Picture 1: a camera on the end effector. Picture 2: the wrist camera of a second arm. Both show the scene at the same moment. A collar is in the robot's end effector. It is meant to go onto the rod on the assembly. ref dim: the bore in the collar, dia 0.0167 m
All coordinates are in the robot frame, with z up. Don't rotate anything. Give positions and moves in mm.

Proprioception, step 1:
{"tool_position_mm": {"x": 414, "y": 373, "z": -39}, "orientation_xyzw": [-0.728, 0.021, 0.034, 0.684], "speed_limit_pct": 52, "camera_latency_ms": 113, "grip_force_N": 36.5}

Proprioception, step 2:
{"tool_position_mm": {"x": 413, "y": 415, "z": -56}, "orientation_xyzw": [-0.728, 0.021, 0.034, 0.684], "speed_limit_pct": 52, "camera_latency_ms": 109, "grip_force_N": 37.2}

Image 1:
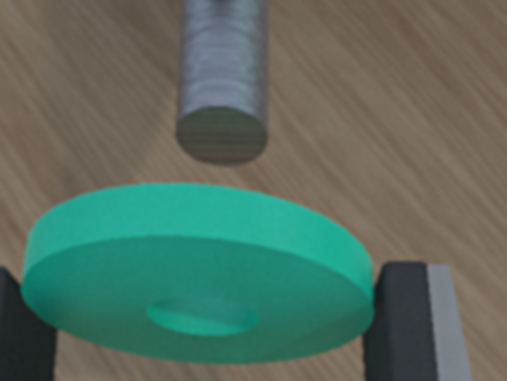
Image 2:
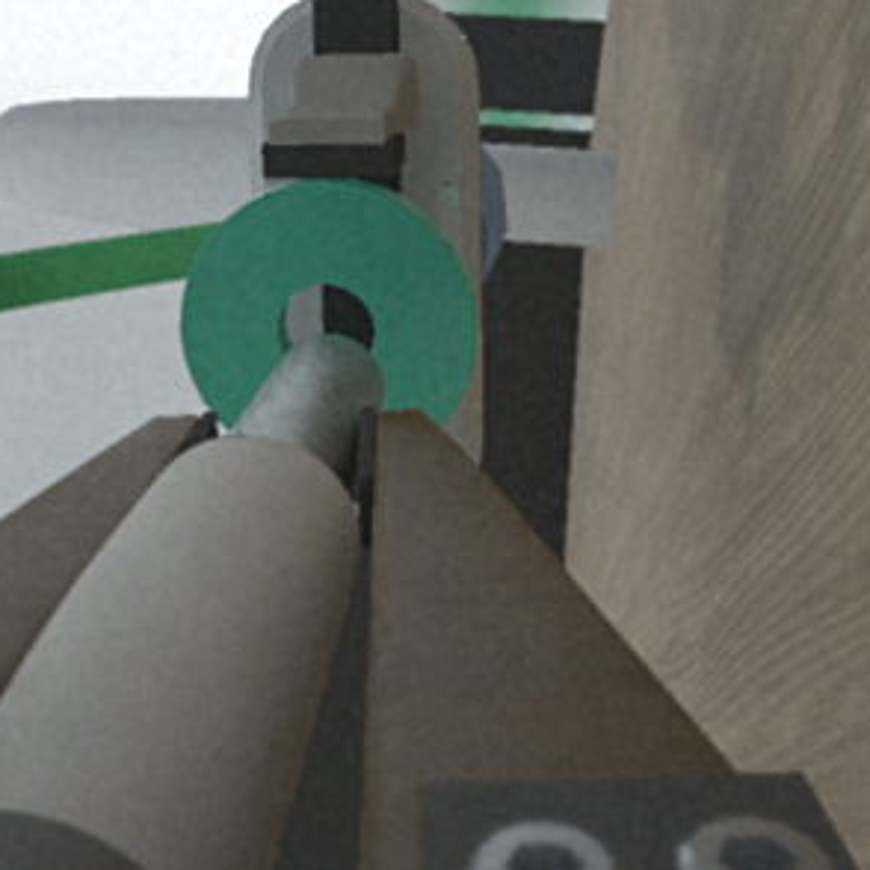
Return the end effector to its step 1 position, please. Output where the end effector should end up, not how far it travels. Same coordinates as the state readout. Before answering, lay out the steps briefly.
Now at {"x": 413, "y": 415, "z": -56}
Move by {"x": 1, "y": -42, "z": 17}
x: 413 + 1 = 414
y: 415 - 42 = 373
z: -56 + 17 = -39
=> {"x": 414, "y": 373, "z": -39}
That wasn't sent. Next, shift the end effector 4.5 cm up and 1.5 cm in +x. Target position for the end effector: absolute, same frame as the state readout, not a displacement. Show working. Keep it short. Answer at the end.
Now at {"x": 413, "y": 415, "z": -56}
Move by {"x": 15, "y": 0, "z": 45}
x: 413 + 15 = 428
y: 415 + 0 = 415
z: -56 + 45 = -11
=> {"x": 428, "y": 415, "z": -11}
